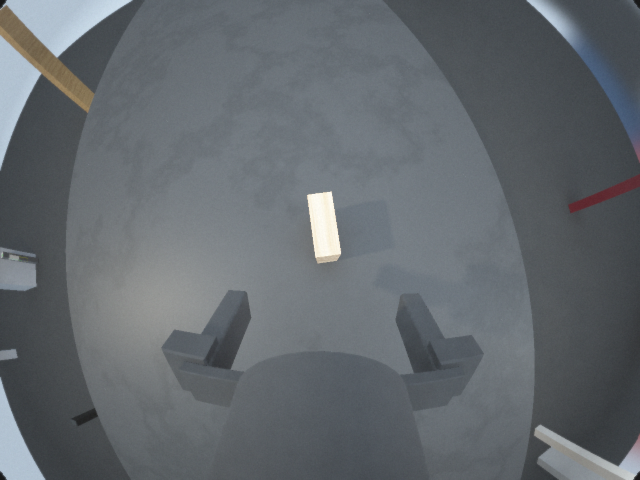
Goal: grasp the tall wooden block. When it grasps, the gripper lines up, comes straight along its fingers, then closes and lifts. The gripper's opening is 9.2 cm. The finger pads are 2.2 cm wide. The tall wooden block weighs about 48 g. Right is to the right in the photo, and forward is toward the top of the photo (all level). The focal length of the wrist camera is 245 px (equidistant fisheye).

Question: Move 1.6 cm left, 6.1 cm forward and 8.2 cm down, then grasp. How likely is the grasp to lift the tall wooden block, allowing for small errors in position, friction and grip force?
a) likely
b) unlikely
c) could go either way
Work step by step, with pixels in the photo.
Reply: Open fingertips: (260, 234) and (354, 235)
Their height above the table: 4.0 cm
Way in: clear.
The fingers overlap it by 3.6 cm from their tips.
Width at the pads: 3.0 cm
Once gripped, the pads press on it head-on.
Weight: about 48 g
Center of mass: (323, 231)
The pads can hold that.
Answer: a

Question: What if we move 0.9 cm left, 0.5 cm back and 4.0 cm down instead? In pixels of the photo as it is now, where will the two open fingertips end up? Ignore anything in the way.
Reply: (253, 306) and (370, 310)

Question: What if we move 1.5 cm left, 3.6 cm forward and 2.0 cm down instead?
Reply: (239, 251) and (368, 253)

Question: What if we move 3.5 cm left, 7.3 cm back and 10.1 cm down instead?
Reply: (247, 361) and (334, 366)

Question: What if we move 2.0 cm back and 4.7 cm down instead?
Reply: (266, 324) and (380, 326)

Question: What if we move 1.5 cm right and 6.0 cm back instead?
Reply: (275, 394) and (415, 392)

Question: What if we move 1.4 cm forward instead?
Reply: (249, 284) and (397, 286)

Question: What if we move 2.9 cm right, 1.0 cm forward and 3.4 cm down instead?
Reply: (300, 288) and (419, 288)

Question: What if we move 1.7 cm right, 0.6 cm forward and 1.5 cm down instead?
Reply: (280, 295) and (414, 295)
